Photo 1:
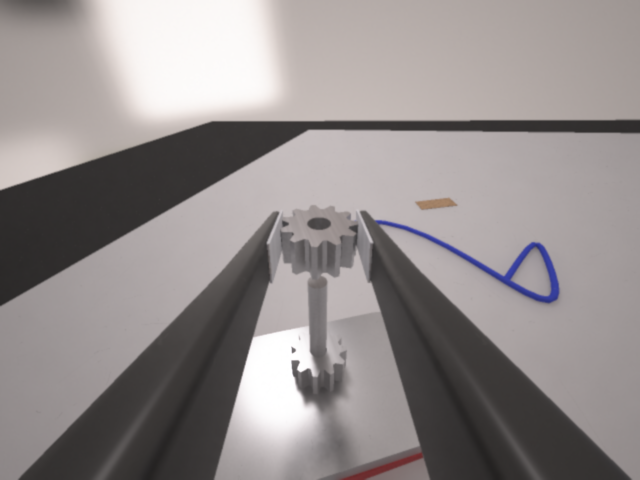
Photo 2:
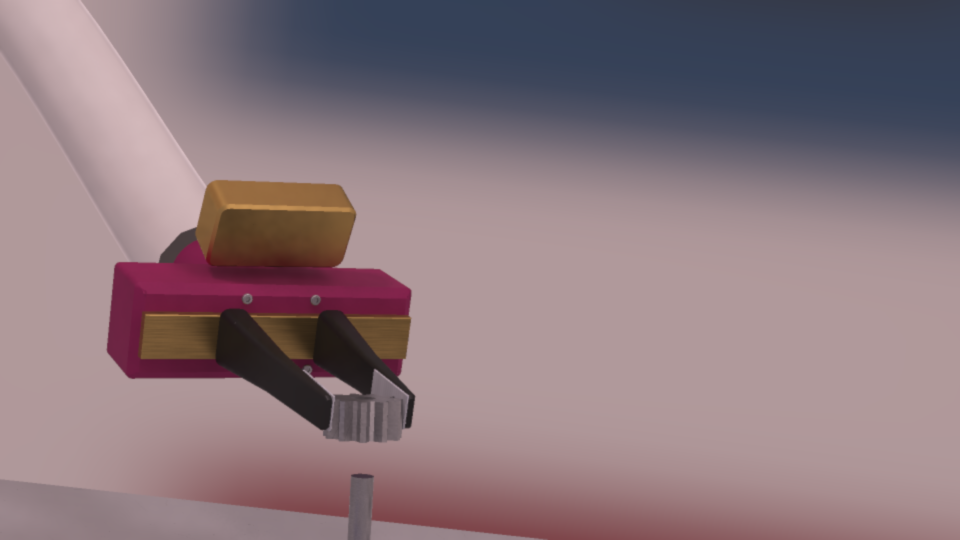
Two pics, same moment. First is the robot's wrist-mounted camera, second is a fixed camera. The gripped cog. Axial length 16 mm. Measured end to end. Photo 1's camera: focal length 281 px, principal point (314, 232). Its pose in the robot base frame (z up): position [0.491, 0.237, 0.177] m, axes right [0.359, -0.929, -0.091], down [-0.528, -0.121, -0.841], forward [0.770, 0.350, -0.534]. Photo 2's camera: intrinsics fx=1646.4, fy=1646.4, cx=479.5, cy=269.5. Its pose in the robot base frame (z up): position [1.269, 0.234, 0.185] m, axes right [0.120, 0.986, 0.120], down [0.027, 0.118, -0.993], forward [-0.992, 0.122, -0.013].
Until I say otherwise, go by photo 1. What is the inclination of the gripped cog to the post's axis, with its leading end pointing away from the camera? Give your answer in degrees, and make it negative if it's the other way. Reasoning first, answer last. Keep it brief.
Leading end at (319, 254)
10 mm back along its center line: (319, 236)
If it were straight, that would be at (318, 235)
The difference has a component of 0.5 px toward the camera
At about 1.23 px/mm, that's 0.5 / 1.23 = 0.4 mm
Its back end leans asin(0.4 / 10) = 2° that way, so its leading end points away from the camera
Answer: +2

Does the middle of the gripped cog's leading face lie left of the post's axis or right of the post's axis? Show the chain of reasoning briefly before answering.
Leading end at (319, 254), post at (317, 281)
Gap along the axis ≈ 16.3 mm
Pushed straight on, it lands at (319, 282)
Its miss has a component of 1.9 px right
Scale that way ≈ 2.08 px/mm
Offset = 1.9 / 2.08 = 0.9 mm
Answer: Right
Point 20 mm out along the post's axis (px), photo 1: (317, 247)
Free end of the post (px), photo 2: (362, 476)
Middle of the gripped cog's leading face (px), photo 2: (362, 437)
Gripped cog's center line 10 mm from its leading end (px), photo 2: (363, 413)
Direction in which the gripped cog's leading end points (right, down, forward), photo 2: [-0.04, 1.00, 0.03]
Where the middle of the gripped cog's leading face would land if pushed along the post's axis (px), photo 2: (360, 475)

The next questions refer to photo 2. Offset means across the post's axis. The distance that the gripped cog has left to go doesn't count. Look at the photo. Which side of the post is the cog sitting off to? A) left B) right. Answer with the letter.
A

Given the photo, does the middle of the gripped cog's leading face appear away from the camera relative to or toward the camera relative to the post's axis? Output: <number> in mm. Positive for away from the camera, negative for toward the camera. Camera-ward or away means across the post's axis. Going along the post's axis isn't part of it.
-0.1
